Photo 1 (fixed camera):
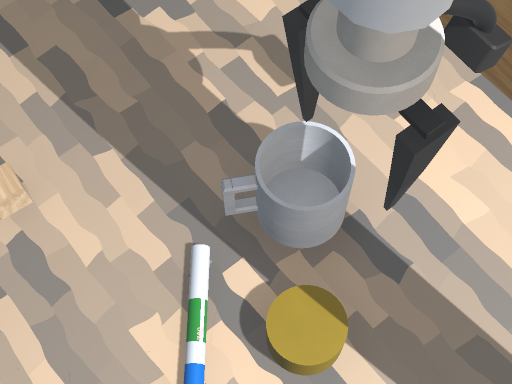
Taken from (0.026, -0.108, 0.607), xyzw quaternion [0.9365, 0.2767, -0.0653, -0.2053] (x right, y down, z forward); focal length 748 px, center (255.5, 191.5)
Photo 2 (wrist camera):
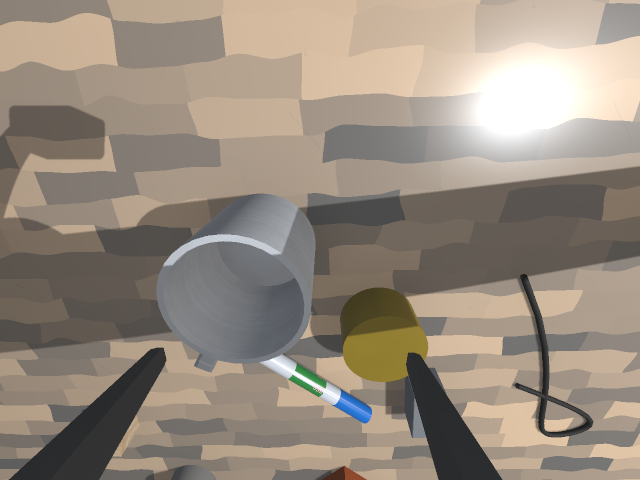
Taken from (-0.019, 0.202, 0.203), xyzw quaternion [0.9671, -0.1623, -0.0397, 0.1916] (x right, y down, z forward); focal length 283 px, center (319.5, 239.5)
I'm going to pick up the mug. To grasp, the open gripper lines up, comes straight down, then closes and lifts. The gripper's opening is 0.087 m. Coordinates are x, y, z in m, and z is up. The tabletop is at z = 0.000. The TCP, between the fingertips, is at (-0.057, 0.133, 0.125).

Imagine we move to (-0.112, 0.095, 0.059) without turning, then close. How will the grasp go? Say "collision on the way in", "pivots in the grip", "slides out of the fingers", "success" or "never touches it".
success

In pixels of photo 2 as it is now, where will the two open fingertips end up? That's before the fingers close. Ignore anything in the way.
(176, 340) and (309, 342)

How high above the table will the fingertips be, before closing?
0.059 m

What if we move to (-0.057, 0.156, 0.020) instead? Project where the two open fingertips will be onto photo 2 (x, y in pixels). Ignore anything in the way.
(227, 211) and (357, 213)

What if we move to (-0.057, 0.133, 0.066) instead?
(220, 273) and (378, 276)

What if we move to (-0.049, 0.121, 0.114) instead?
(213, 351) and (428, 355)

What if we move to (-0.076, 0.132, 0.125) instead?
(123, 369) and (359, 374)

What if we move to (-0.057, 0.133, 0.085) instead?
(207, 292) and (384, 295)

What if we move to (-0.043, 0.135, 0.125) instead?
(197, 339) and (446, 344)

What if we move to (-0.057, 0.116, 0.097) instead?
(214, 336) and (399, 339)
